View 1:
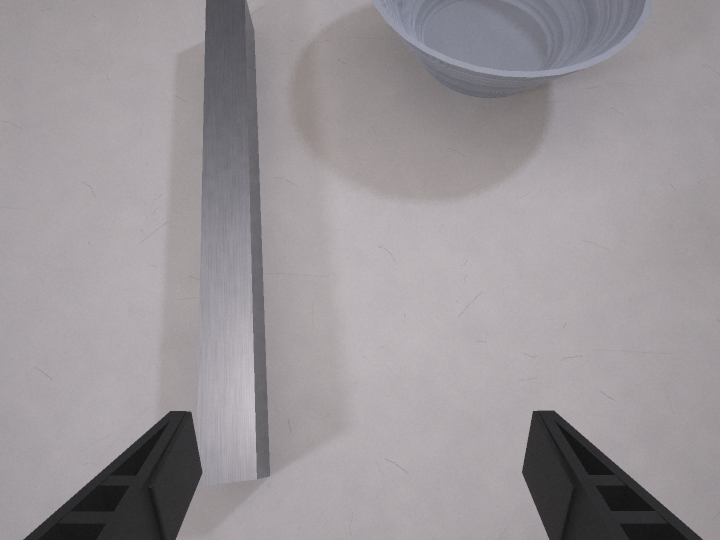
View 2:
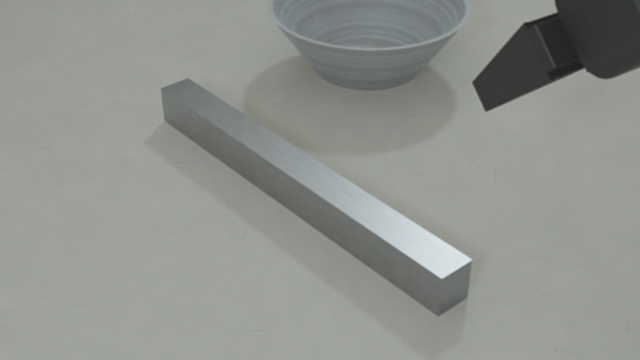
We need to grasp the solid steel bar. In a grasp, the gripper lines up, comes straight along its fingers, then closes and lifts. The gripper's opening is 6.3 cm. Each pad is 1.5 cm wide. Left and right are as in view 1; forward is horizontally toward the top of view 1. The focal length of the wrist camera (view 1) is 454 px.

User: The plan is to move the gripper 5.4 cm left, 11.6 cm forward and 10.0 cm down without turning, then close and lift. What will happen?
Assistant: It's held firmly, and lifts cleanly.
